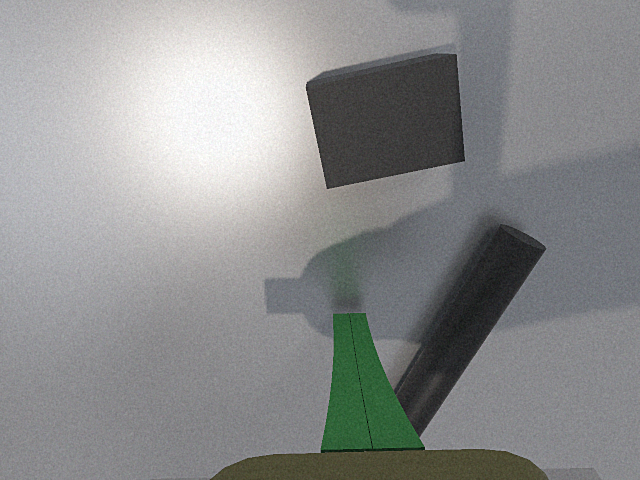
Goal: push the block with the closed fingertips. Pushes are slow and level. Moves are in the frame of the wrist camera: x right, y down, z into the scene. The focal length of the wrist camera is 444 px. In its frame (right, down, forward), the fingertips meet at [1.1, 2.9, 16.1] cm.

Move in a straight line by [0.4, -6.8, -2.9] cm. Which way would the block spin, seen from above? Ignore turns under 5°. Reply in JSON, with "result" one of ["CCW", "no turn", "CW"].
{"result": "CW"}

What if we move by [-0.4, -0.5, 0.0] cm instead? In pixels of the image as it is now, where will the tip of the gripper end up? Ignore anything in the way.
[338, 304]

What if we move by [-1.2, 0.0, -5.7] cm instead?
[312, 363]

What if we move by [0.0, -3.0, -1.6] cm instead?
[352, 237]
